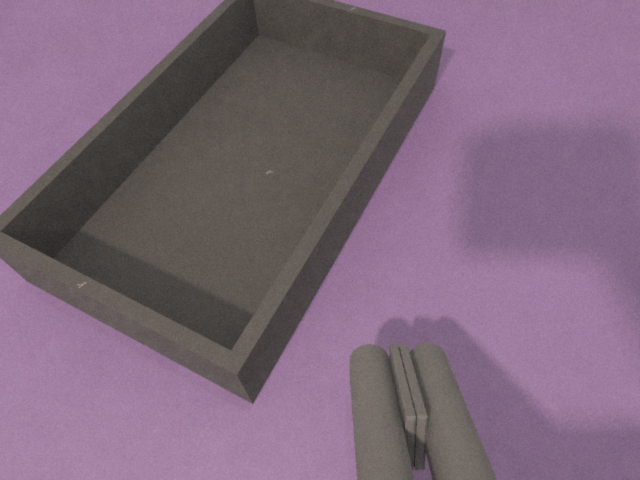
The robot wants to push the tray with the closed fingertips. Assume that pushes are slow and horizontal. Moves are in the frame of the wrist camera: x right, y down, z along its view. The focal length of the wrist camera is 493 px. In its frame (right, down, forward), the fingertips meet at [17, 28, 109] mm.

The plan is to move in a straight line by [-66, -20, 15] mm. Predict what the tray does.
It slides, and turns clockwise by about 30° (seen from above).

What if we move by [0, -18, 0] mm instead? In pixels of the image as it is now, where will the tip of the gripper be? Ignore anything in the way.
[397, 284]

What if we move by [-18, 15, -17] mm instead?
[314, 468]
